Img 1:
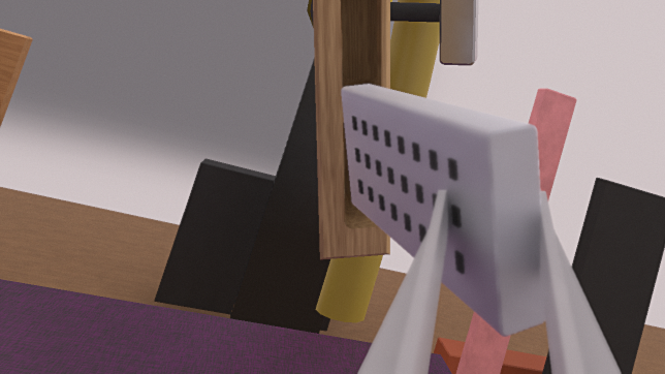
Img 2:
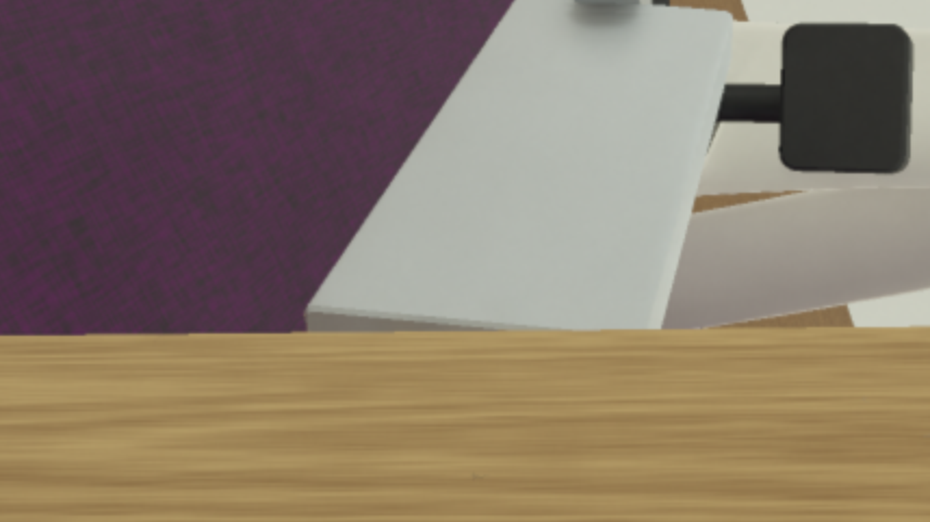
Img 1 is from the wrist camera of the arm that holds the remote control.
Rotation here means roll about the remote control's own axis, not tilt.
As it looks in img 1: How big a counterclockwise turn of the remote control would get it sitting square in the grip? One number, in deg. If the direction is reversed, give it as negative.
-5
